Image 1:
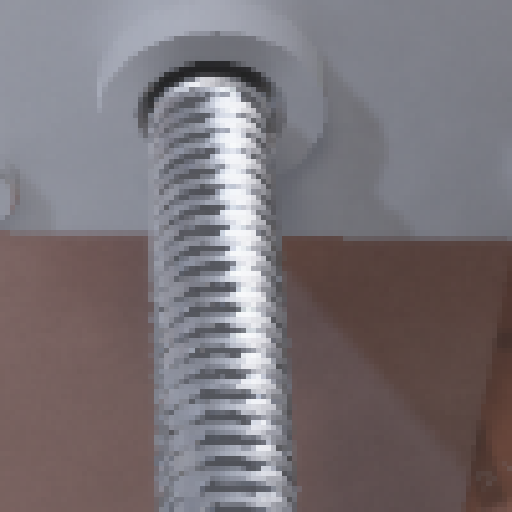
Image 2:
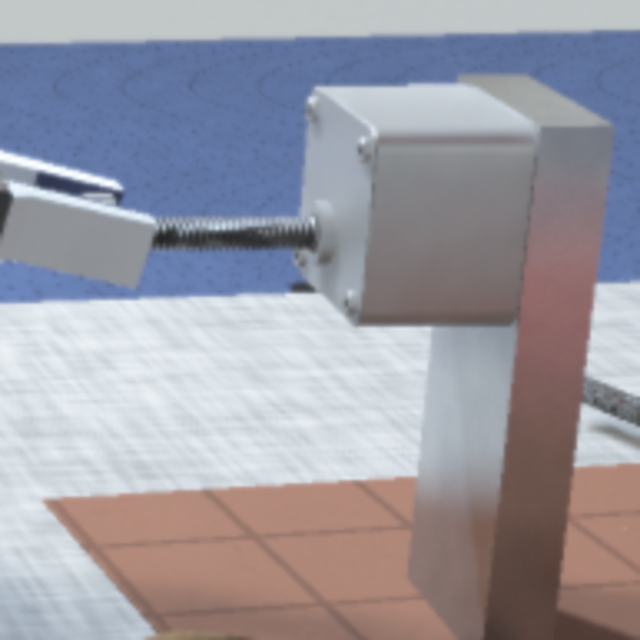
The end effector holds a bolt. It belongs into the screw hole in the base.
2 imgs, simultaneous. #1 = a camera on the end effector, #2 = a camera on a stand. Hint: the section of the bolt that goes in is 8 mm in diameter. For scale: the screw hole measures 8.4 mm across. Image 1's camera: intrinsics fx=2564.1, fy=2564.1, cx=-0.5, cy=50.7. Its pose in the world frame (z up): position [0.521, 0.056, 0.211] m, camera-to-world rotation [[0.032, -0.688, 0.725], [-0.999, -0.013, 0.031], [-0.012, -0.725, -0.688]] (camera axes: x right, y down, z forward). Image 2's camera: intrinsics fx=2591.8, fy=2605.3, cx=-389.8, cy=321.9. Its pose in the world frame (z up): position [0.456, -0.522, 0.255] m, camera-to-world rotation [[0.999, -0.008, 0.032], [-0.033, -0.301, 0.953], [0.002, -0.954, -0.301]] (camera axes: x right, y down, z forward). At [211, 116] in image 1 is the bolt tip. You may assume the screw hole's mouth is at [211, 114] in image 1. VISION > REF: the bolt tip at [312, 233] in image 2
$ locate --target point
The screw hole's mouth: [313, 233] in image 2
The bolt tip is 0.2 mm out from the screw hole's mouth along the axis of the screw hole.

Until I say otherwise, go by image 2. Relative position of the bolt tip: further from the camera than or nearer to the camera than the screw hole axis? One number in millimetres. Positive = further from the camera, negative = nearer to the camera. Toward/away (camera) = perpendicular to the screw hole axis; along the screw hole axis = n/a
0.0

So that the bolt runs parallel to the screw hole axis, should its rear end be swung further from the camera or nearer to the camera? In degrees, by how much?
0 degrees
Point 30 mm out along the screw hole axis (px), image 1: [227, 498]
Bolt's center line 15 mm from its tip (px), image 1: [218, 294]
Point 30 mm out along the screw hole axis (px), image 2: [184, 234]
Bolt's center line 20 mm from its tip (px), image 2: [226, 233]
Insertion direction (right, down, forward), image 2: [1.00, -0.01, 0.03]
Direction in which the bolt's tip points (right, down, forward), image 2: [1.00, -0.01, 0.03]
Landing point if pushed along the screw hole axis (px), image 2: [313, 233]
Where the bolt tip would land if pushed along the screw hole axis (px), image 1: [211, 114]
